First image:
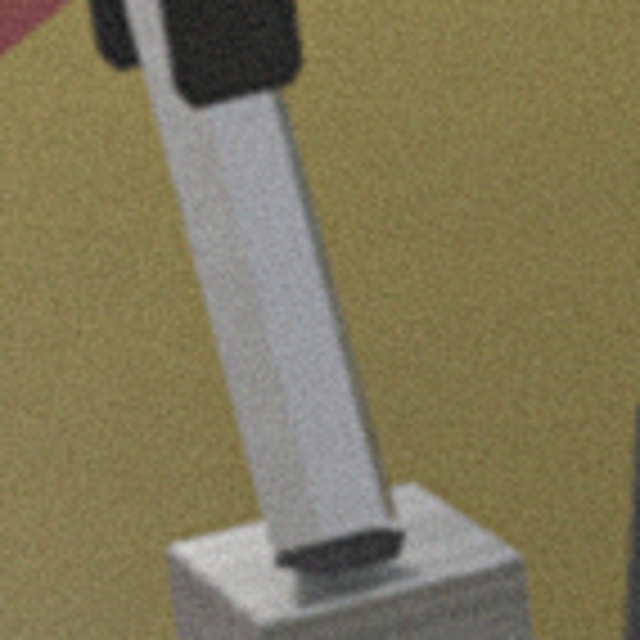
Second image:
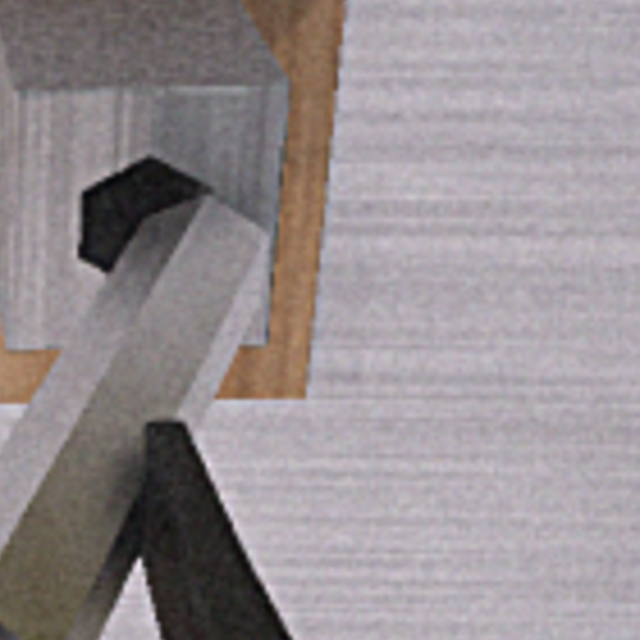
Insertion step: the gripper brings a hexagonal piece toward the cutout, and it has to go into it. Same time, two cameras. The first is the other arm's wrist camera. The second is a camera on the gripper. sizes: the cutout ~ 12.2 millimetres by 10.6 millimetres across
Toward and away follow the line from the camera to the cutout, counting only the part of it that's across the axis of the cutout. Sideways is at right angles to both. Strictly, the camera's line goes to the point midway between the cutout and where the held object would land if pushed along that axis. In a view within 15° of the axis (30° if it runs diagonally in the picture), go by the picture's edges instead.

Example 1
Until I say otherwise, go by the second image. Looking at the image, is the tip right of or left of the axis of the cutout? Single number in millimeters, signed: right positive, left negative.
3.3
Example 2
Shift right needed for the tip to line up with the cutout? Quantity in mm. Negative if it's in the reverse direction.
-3.3
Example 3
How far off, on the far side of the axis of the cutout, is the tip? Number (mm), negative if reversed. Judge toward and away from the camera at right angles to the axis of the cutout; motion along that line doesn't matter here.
3.3
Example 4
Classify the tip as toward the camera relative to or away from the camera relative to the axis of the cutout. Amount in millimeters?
Away, 3.3 mm
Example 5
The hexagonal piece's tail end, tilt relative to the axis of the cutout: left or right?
Left
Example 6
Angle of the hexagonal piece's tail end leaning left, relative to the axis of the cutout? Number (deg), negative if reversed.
20
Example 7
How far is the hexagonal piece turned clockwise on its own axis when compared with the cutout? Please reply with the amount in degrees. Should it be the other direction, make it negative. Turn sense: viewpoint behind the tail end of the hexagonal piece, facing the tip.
0
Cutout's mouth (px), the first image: (340, 548)
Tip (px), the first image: (336, 536)
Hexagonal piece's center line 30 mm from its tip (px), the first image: (241, 182)
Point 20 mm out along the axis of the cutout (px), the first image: (311, 320)
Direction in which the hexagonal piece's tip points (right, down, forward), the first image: [0.26, 0.96, -0.07]
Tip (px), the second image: (203, 257)
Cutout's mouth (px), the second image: (145, 224)
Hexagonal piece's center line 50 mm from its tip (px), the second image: (30, 572)
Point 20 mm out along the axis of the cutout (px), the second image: (185, 331)
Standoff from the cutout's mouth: 2.9 mm
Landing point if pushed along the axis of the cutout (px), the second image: (197, 243)
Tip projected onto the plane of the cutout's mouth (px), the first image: (340, 569)
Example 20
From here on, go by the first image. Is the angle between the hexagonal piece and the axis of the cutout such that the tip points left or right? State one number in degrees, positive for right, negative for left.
8
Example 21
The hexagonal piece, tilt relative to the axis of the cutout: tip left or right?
Right
